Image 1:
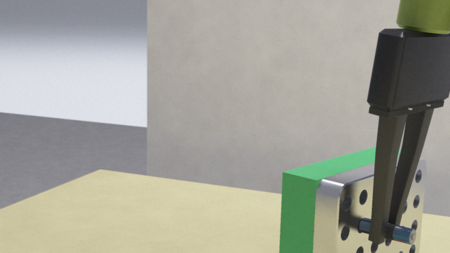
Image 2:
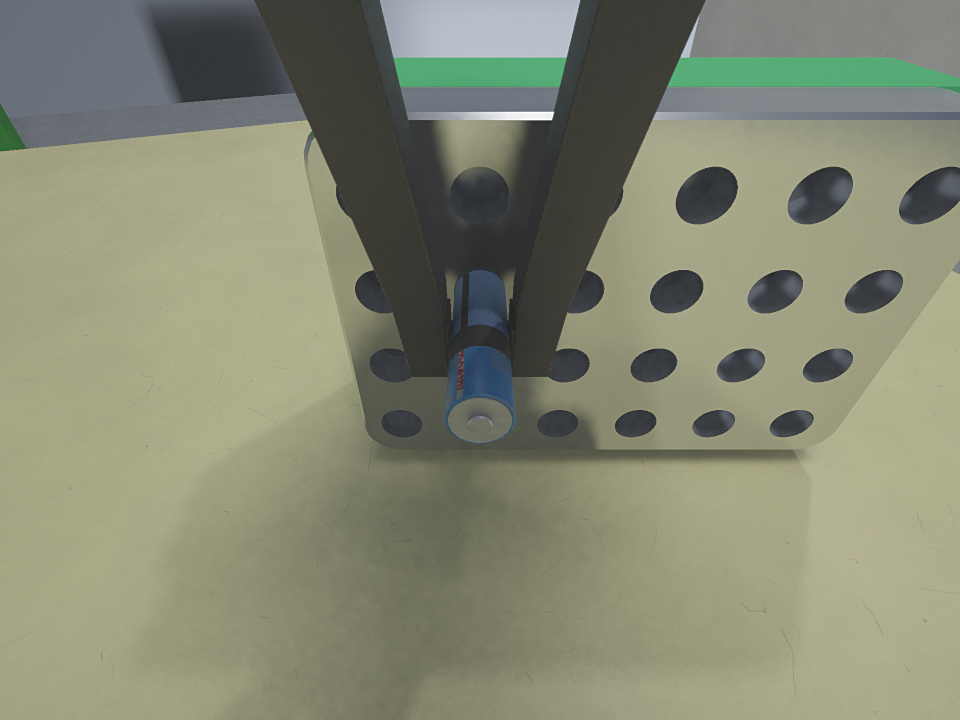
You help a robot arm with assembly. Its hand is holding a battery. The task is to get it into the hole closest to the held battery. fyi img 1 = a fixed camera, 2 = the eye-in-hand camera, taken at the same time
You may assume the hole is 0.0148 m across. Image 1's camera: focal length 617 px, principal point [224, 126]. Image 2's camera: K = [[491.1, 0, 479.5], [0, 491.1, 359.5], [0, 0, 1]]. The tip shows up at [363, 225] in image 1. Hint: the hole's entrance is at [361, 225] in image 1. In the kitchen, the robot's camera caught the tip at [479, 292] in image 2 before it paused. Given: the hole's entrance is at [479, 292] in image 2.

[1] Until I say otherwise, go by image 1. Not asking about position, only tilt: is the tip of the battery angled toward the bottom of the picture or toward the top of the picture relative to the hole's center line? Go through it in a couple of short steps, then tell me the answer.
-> Tip at [363, 225]
50 mm back along its center line: [412, 236]
If it were straight, that would be at [412, 239]
The difference has a component of 2.1 px toward the top of the picture
At about 1.13 px/mm, that's 2.1 / 1.13 = 1.9 mm
Its tail end leans asin(1.9 / 50) = 2° that way, so its tip points toward the bottom of the picture
So: down
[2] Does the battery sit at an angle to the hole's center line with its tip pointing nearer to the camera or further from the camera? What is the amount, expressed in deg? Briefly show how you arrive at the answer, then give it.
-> Tip at [363, 225]
50 mm back along its center line: [412, 236]
If it were straight, that would be at [412, 239]
The difference has a component of 0.3 px nearer to the camera
At about 0.48 px/mm, that's 0.3 / 0.48 = 0.6 mm
Its tail end leans asin(0.6 / 50) = 1° that way, so its tip points further from the camera
So: further, 1 degree
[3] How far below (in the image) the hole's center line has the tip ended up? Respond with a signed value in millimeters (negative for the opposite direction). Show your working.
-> Tip at [363, 225], hole at [361, 225]
Gap along the axis ≈ 1.8 mm
Pushed straight in, it lands at [361, 224]
Its miss has a component of 1.3 px toward the top of the picture
Scale that way ≈ 1.06 px/mm
Offset = 1.3 / 1.06 = 1.2 mm
So: -1.2
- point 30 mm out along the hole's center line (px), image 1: [390, 234]
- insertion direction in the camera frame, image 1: [-0.73, -0.14, 0.67]
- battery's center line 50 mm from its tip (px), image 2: [480, 421]
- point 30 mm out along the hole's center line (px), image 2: [479, 362]
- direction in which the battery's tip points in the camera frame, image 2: [0.00, -0.63, 0.78]
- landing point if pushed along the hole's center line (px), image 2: [479, 288]
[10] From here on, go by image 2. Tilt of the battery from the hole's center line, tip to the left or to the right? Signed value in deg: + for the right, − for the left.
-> 0
